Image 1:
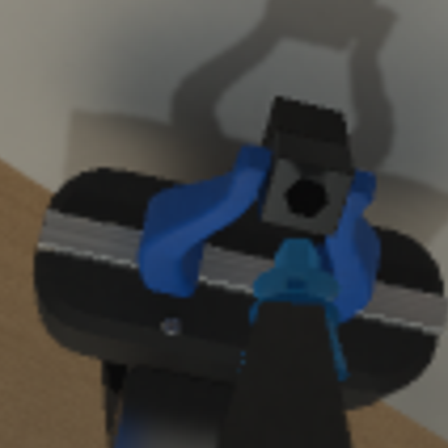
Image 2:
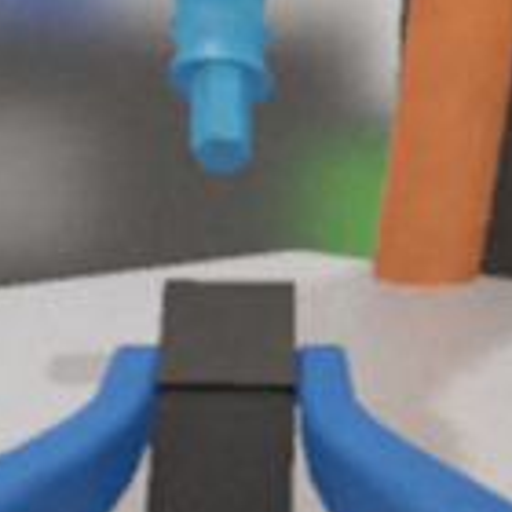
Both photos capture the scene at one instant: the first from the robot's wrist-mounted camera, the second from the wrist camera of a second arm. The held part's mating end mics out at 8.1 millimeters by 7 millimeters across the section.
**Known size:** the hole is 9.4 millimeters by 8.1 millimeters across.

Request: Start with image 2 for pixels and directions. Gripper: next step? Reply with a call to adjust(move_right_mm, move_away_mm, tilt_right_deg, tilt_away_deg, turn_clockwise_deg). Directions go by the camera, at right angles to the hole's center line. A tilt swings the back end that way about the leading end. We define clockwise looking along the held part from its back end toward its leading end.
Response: adjust(2.4, 1.3, 3, -1, 13)
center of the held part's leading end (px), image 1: [297, 255]
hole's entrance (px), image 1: [306, 198]
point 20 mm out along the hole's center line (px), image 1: [310, 243]
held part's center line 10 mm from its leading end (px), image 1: [296, 280]
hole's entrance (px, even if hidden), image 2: [232, 308]
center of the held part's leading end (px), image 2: [221, 154]
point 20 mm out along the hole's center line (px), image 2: [237, 181]
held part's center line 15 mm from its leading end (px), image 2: [220, 71]
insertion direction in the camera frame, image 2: [-0.02, 0.89, -0.46]
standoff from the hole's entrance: 23.3 mm
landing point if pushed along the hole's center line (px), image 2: [214, 302]
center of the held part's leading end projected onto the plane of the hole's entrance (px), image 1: [293, 202]
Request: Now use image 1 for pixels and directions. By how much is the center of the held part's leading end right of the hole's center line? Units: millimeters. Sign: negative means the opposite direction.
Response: -2.6
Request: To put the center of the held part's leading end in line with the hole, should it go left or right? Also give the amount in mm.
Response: 2.6 mm right
